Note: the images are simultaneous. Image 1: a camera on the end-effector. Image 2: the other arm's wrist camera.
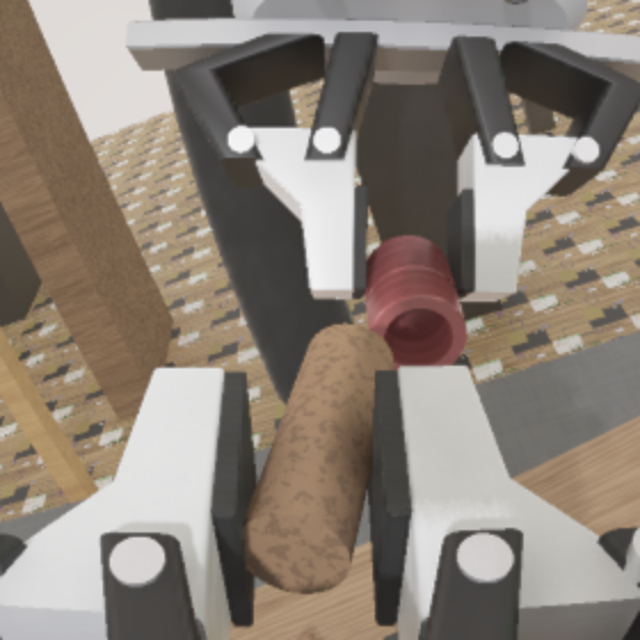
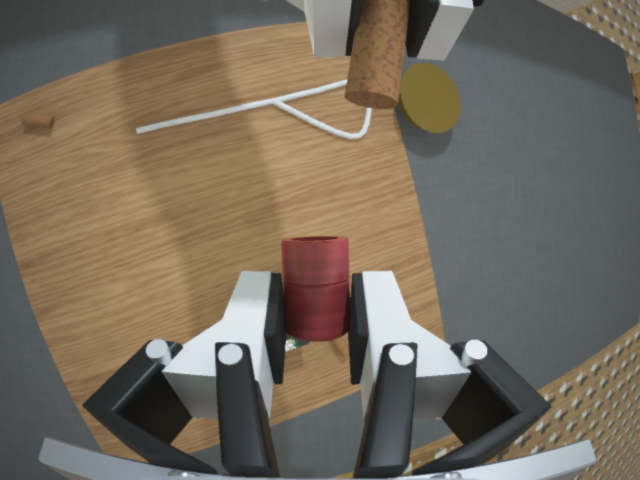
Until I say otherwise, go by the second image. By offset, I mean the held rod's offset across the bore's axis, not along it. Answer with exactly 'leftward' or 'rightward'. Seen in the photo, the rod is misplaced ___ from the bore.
rightward

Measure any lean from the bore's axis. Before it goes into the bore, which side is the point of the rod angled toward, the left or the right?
It's angled toward the left.

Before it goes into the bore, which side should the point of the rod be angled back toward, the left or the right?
It should be angled back toward the right.

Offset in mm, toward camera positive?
14.6 mm
